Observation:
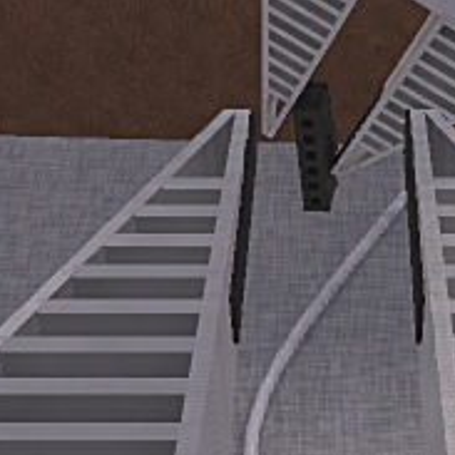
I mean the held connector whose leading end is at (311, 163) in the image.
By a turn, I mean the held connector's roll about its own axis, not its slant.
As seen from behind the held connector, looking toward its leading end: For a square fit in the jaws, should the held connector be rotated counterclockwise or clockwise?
counterclockwise
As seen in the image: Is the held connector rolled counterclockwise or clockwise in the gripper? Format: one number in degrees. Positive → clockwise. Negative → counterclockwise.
-31
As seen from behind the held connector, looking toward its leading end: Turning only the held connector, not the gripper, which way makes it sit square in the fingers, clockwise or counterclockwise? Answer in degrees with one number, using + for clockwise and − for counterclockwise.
-31
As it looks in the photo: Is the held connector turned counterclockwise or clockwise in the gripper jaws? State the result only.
counterclockwise
